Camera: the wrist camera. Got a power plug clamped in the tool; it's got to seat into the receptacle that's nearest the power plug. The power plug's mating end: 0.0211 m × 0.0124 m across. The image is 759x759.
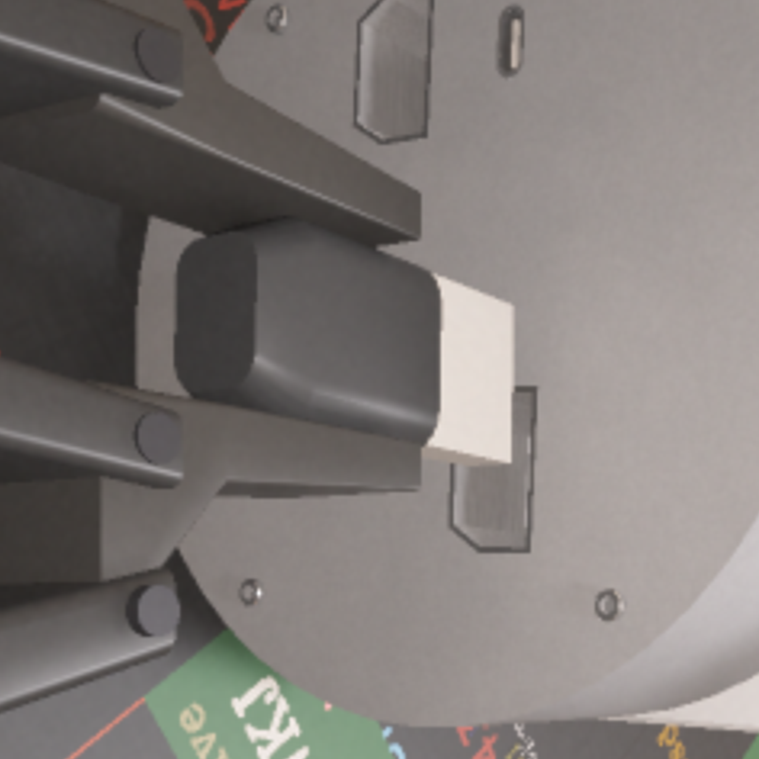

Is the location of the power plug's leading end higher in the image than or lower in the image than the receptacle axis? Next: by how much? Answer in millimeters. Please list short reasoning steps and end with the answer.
Tip at (476, 388), receptacle at (491, 470)
Gap along the axis ≈ 6.8 mm
Pushed straight in, it lands at (506, 397)
Its miss has a component of 74.6 px toward the top of the picture
Scale that way ≈ 7.17 px/mm
Offset = 74.6 / 7.17 = 10.4 mm
Answer: 10.4 mm higher
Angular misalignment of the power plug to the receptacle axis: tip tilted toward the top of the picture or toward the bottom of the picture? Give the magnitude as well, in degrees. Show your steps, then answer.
Tip at (476, 388)
30 mm back along its center line: (312, 340)
If it were straight, that would be at (312, 340)
The difference has a component of 0.0 px toward the bottom of the picture
At about 8.75 px/mm, that's 0.0 / 8.75 = 0.0 mm
Its back end leans asin(0.0 / 30) = 0° that way
Answer: 0°
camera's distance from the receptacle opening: 19.1 cm
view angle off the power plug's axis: 40°
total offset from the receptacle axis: 10.4 mm
